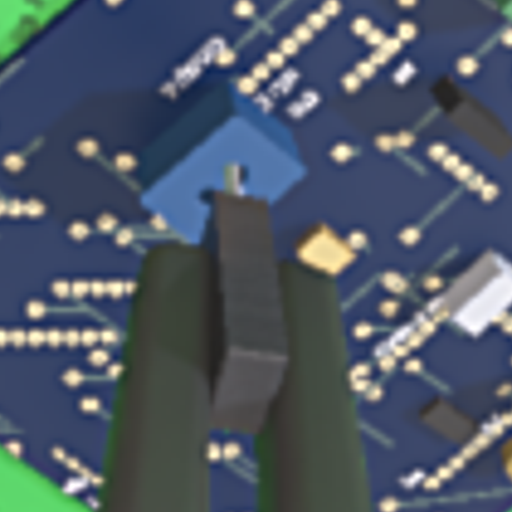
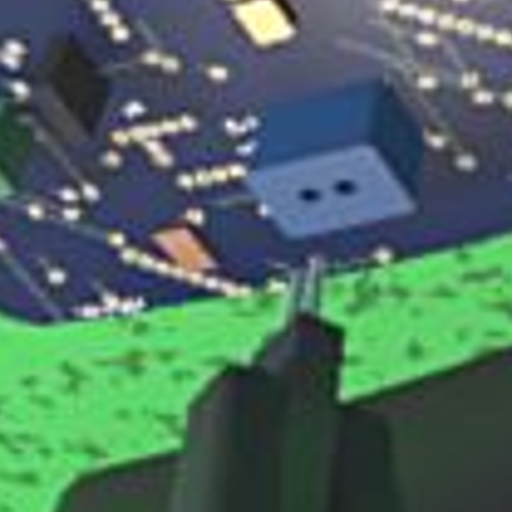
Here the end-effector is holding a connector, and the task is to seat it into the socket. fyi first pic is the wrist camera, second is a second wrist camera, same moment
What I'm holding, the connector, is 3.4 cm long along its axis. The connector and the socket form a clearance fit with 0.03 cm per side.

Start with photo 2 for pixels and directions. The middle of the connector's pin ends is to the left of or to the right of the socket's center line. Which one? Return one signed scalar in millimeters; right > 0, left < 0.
-0.1

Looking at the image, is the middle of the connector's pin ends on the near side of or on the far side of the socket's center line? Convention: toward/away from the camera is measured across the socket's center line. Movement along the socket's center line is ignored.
Far side

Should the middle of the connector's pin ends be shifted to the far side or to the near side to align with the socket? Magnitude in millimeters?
3.6 mm to the near side

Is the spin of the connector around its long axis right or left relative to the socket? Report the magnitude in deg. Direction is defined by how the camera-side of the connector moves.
32 deg left

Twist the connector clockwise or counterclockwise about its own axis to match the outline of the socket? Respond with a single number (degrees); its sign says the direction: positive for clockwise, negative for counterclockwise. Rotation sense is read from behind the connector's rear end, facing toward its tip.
32

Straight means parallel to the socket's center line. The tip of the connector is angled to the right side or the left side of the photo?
It is angled to the left side.

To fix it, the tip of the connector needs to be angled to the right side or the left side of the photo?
It needs to be angled to the right side.
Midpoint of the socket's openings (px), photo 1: [222, 186]
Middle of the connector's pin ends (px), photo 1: [225, 184]
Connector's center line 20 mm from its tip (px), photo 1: [235, 297]
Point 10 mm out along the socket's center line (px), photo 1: [234, 231]
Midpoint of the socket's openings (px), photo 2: [328, 193]
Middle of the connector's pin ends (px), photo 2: [308, 270]
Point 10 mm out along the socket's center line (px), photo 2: [309, 272]
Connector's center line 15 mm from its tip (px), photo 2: [291, 394]
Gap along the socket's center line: 6.9 mm
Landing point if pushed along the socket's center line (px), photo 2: [321, 217]
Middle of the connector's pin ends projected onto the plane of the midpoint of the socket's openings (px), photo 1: [218, 155]
